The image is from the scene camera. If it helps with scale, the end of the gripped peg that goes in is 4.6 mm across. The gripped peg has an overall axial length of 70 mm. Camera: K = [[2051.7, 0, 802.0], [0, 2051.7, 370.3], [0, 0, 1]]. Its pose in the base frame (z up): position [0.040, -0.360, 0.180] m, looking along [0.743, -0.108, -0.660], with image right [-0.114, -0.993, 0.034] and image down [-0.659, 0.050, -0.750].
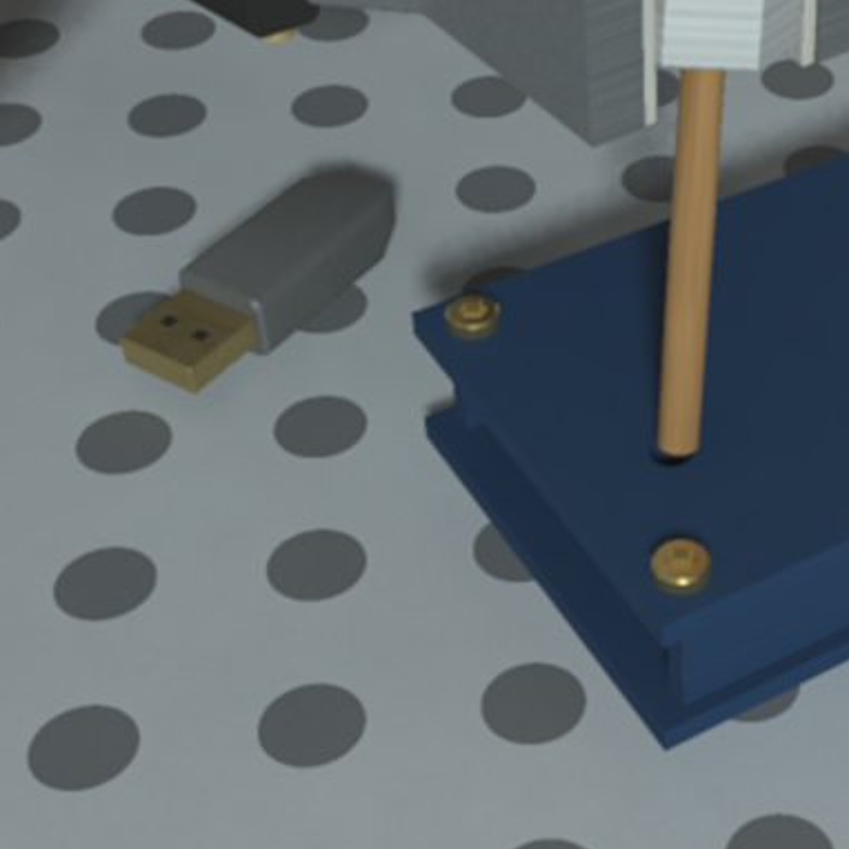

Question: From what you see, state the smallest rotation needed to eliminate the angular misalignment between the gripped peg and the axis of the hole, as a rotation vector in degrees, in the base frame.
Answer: [-4, -11, 0]
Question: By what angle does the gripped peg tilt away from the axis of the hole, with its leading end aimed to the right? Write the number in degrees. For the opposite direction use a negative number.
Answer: -3.7
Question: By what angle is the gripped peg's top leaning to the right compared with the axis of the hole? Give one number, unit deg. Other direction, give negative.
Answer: 3.7
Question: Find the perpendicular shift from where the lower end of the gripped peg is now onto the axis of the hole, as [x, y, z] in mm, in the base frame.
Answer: [1.2, 0.7, 0.0]
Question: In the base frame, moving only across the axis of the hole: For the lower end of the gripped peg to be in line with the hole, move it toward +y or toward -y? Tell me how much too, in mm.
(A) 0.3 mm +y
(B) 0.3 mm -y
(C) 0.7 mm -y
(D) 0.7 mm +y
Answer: D
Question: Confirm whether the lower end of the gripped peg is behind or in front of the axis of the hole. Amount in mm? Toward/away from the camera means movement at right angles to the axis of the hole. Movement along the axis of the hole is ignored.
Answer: 1.1 mm in front
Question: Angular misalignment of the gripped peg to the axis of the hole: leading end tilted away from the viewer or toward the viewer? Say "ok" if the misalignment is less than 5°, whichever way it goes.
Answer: Toward
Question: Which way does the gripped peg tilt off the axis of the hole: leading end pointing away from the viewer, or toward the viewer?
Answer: Toward
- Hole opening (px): (671, 450)
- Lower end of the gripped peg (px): (678, 443)
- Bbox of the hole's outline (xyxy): [648, 435, 693, 466]
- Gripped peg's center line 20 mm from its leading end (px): (688, 283)
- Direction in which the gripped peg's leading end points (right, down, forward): [-0.09, 0.86, 0.50]
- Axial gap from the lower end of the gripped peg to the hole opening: 2.2 mm
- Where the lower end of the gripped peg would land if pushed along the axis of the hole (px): (678, 457)
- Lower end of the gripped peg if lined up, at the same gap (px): (671, 436)
